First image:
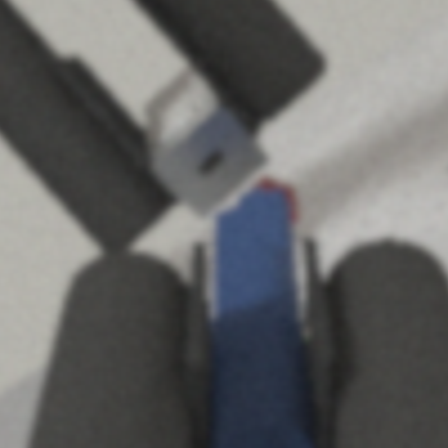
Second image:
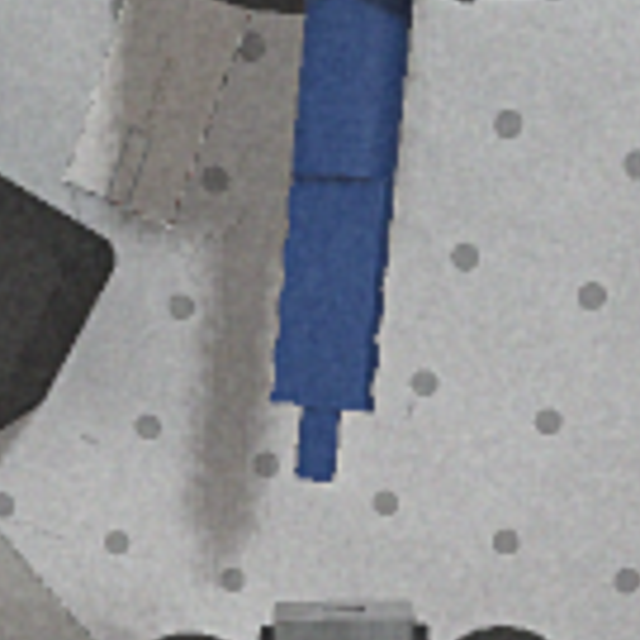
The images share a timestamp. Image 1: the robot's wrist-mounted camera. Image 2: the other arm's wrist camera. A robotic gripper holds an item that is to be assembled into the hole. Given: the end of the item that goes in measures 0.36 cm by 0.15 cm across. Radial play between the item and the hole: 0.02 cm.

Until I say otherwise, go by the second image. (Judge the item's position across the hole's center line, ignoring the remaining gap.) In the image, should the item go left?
No
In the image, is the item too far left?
Yes
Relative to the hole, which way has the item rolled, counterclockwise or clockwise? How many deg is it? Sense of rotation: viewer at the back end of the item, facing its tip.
Hard to tell from this view: probably between 44.0° clockwise and 6.0° clockwise. A closer look or another angle would help.
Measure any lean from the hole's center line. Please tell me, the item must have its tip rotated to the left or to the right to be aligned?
To the right.
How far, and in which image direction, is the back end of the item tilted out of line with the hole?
7.0° to the right
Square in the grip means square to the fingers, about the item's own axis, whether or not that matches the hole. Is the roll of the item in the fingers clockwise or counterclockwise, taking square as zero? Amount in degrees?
Can't tell exactly from this view: probably between 10.0° clockwise and 28.0° counterclockwise. A closer look or another angle would help.
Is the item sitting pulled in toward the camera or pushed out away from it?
Pushed out away from the camera, 4 mm.
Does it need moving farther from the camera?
No.
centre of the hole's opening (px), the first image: [210, 163]
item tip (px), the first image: [251, 194]
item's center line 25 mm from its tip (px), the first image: [255, 276]
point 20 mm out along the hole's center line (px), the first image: [224, 206]
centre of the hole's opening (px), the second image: [343, 609]
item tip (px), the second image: [314, 480]
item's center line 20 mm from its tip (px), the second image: [336, 245]
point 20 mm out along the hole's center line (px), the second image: [337, 372]
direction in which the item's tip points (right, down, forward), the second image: [-0.09, 0.99, 0.15]
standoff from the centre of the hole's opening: 11 mm
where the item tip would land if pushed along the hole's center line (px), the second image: [317, 603]
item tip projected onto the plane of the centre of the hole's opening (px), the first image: [243, 172]
